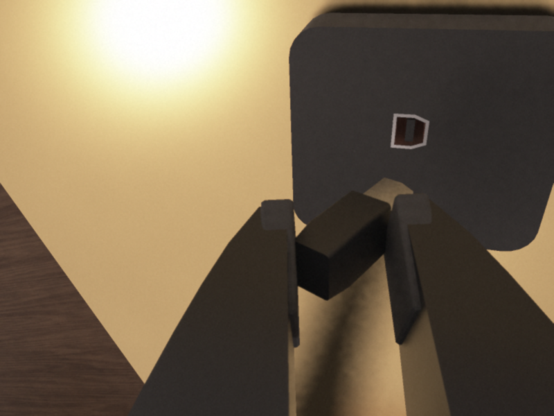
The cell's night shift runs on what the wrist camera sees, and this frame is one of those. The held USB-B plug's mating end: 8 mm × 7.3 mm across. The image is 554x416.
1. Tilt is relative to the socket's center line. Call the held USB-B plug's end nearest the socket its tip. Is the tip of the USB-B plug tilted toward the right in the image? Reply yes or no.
yes
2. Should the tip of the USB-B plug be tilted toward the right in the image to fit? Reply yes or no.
no
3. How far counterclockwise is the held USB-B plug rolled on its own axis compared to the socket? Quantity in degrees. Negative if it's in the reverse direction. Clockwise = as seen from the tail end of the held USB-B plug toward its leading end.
1.1
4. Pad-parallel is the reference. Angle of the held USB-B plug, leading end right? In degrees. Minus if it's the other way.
39.3
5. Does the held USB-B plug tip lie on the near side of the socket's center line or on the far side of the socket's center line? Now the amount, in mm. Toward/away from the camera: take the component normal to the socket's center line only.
far side, 3.0 mm
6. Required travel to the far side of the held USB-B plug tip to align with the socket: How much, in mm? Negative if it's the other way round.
-3.0
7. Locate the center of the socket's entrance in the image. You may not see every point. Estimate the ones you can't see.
(409,132)
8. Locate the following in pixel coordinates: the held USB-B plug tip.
(397,196)
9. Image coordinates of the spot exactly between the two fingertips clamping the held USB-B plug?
(341,223)
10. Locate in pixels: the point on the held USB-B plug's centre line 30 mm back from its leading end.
(319,262)
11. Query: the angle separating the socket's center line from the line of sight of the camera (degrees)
24.6°
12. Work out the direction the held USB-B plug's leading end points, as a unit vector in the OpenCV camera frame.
[0.65, -0.43, 0.62]
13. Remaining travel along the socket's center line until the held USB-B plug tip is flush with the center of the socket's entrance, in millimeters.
28.9 mm
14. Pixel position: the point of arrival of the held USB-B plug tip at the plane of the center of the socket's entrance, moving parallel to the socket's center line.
(404,141)
